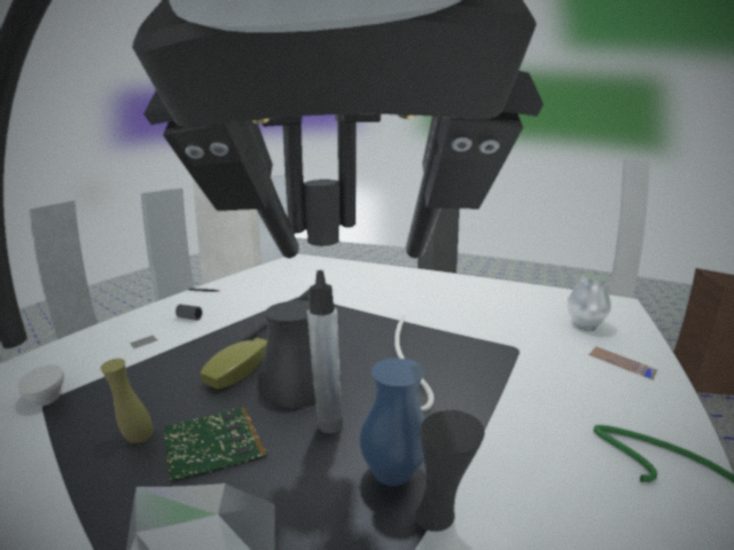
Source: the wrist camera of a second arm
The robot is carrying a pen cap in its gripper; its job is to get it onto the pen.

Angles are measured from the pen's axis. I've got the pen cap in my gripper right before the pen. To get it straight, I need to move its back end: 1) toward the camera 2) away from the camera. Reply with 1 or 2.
2
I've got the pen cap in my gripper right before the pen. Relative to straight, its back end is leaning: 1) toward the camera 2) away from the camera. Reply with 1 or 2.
1
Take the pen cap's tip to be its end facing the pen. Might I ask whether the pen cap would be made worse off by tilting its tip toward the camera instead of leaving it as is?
No
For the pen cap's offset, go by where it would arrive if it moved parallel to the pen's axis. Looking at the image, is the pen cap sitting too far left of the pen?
No
